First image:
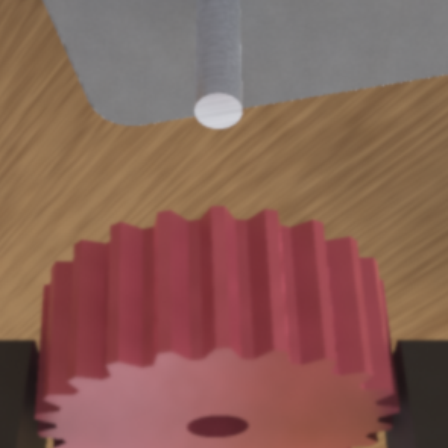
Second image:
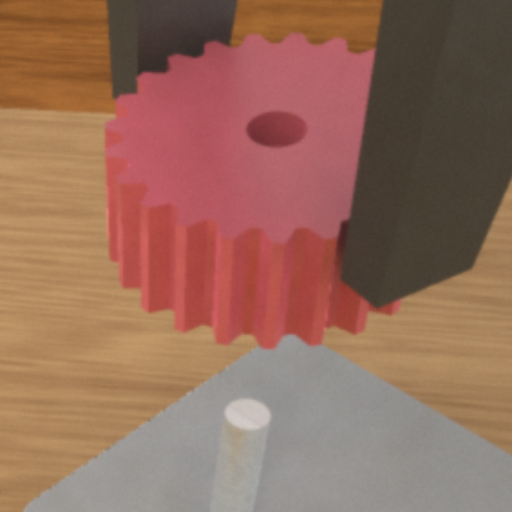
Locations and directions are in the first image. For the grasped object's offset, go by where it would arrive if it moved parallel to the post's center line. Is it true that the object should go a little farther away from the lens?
No
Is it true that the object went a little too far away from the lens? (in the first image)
Yes
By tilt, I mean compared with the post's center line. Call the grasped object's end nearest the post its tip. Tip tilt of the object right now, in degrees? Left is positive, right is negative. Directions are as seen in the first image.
+2°
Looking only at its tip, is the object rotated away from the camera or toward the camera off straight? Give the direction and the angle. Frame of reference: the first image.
Toward the camera, 6°
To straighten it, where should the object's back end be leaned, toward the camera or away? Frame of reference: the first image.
It should be leaned toward the camera.
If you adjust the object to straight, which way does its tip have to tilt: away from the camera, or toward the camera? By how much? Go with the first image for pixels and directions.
Away from the camera, 6 degrees
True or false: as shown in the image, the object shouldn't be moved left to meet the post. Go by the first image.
True
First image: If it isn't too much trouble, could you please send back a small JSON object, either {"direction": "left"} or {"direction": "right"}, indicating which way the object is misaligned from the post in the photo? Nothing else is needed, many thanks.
{"direction": "left"}
